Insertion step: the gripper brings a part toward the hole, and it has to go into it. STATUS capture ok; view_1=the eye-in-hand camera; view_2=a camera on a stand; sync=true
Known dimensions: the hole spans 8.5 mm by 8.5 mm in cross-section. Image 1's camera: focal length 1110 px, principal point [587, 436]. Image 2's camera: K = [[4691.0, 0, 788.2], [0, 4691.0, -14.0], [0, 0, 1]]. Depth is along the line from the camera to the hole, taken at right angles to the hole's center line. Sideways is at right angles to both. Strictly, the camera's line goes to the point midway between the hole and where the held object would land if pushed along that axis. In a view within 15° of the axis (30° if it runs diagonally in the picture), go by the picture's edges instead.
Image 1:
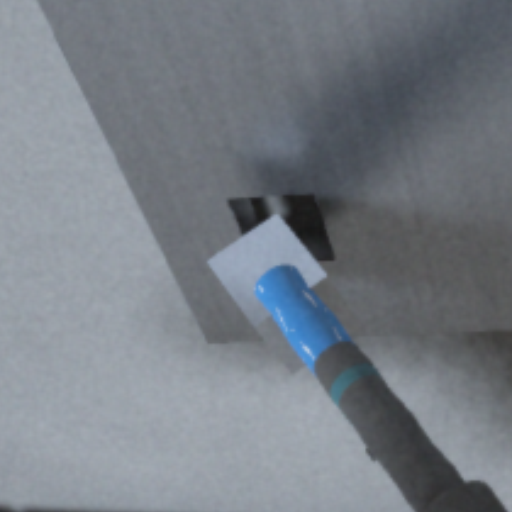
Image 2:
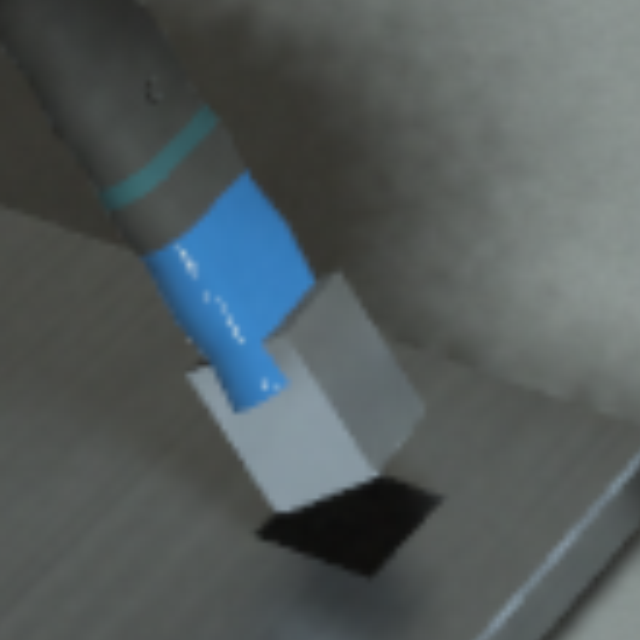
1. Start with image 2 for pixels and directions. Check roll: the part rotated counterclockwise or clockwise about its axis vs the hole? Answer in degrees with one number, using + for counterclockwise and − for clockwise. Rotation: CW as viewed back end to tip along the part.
11

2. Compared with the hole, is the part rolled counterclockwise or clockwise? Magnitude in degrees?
11° counterclockwise

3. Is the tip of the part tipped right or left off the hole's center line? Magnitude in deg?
27° right

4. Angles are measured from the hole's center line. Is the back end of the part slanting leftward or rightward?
It slants leftward.

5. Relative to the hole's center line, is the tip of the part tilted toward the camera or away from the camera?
Toward

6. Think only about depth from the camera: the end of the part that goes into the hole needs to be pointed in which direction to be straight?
Away from the camera

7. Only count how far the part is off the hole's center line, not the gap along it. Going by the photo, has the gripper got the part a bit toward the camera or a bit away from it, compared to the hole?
A bit toward the camera, 1.3 mm.

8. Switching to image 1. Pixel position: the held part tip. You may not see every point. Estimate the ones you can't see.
[260, 262]

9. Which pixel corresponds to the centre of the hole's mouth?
[282, 230]

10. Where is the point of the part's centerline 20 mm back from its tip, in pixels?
[356, 388]

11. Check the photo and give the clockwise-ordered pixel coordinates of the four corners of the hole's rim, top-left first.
[227, 199], [313, 195], [334, 259], [253, 263]

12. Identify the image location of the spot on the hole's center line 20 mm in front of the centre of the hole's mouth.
[248, 382]

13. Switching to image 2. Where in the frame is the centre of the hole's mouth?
[349, 515]

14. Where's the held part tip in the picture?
[354, 463]

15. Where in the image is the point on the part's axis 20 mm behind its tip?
[183, 197]

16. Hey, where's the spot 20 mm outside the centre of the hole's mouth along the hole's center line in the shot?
[331, 261]

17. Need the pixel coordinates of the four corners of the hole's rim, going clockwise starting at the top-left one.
[328, 456], [443, 497], [370, 577], [254, 534]

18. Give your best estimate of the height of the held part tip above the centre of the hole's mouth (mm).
5.2

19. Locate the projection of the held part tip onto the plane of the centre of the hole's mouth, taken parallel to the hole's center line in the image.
[358, 528]

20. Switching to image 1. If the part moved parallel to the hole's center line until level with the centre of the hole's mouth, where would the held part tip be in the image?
[268, 225]
